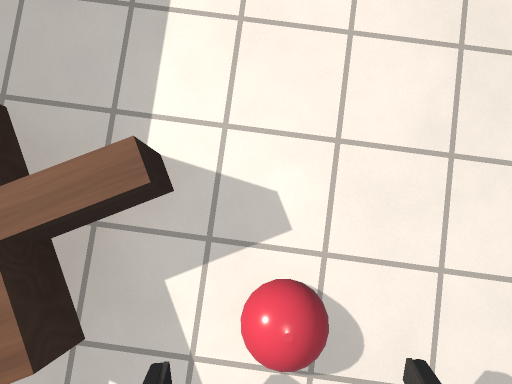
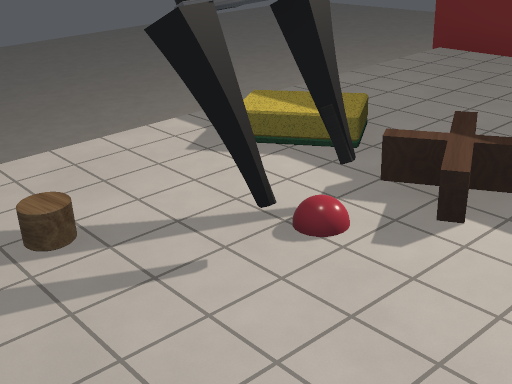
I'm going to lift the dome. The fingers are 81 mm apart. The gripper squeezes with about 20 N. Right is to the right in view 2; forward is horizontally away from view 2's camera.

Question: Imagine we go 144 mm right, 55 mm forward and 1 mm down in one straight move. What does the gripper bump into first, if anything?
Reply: The cross-shaped piece
